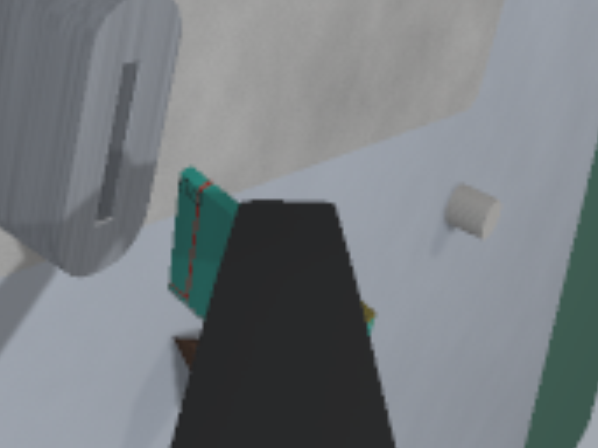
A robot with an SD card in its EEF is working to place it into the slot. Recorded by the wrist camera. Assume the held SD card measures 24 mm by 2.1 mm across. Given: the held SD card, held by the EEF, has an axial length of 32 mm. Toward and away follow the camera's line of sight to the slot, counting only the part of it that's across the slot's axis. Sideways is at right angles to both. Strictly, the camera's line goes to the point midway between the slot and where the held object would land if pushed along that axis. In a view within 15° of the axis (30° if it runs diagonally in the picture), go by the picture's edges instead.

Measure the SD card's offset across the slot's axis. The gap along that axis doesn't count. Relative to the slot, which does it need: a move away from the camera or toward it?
toward

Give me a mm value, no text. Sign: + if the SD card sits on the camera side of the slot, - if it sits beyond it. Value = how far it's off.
-3.5

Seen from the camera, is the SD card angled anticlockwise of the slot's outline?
Yes
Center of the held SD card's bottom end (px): (178, 229)
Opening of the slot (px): (118, 144)
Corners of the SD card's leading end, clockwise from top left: (179, 171), (190, 164), (177, 281), (167, 289)
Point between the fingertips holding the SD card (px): (285, 302)
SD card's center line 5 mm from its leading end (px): (202, 250)
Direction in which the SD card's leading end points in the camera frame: [-0.74, -0.45, 0.49]
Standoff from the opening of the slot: 14.1 mm
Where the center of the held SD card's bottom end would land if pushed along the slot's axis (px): (108, 188)
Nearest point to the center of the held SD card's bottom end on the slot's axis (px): (189, 182)
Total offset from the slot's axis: 7.2 mm
